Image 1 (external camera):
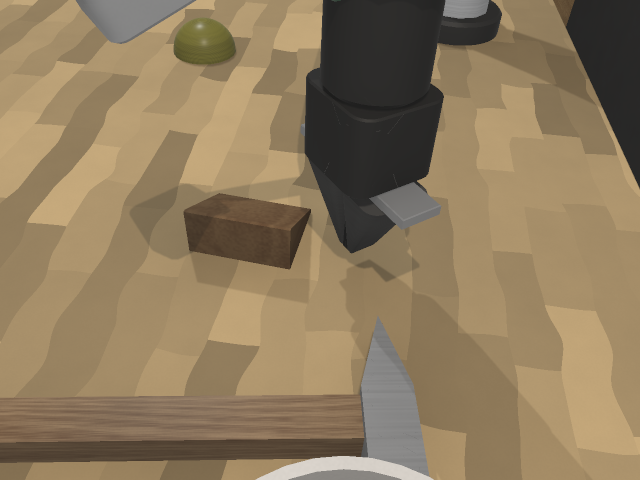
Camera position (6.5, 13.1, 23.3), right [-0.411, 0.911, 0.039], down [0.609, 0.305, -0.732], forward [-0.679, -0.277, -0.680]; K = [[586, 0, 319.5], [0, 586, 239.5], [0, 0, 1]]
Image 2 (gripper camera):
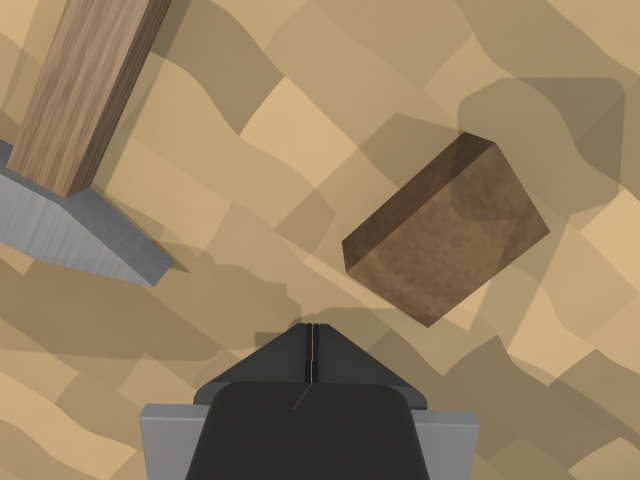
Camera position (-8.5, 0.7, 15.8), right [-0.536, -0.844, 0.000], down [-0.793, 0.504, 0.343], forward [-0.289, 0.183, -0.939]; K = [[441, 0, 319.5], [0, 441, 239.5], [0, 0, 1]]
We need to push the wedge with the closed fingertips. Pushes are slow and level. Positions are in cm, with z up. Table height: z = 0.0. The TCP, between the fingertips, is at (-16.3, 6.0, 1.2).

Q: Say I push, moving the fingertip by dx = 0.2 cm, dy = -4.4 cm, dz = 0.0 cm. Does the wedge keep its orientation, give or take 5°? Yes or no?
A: No

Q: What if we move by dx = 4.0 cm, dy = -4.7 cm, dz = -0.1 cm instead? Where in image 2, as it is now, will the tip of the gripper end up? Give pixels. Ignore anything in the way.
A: (364, 189)

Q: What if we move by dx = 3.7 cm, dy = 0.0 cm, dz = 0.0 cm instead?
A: (257, 266)

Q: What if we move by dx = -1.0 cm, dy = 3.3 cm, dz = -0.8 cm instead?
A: (259, 383)

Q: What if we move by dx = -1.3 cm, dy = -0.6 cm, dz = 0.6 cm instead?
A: (343, 368)
